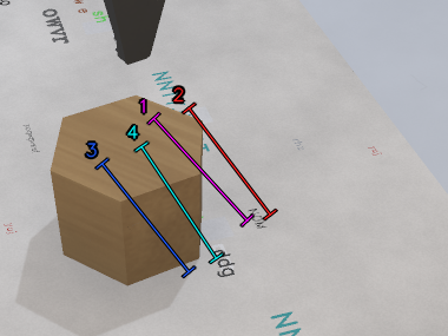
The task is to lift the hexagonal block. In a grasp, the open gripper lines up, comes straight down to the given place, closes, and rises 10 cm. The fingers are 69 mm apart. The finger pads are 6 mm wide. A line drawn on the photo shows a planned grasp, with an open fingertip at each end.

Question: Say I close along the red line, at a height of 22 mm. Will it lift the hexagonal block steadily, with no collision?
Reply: No.
